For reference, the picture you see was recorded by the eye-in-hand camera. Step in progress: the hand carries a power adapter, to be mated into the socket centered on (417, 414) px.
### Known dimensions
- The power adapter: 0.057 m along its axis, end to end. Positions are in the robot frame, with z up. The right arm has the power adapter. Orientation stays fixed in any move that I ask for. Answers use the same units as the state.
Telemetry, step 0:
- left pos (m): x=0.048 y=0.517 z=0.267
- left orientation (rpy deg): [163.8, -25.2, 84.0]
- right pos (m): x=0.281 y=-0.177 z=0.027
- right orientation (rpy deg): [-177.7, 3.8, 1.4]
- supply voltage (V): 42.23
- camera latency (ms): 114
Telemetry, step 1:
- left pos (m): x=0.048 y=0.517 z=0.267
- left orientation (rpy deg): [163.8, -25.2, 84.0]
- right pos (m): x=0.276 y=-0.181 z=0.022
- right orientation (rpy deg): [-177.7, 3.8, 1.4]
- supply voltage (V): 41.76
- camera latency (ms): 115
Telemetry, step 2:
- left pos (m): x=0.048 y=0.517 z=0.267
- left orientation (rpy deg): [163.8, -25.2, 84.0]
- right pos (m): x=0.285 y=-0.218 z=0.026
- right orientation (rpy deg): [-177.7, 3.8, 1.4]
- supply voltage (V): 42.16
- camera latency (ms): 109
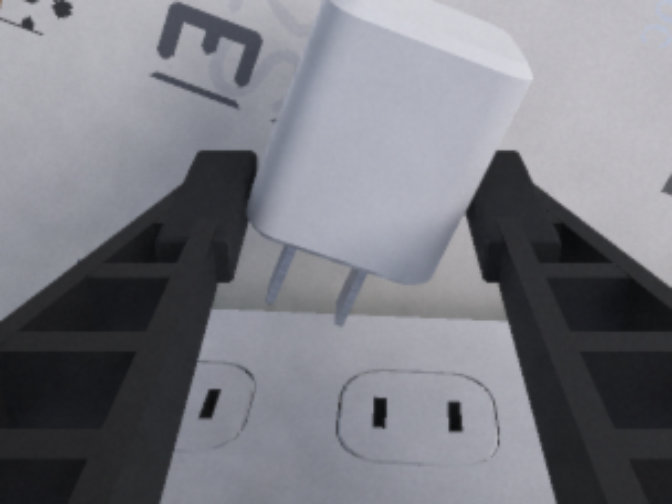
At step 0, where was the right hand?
x=0.281 y=-0.177 z=0.027
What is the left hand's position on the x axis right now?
0.048
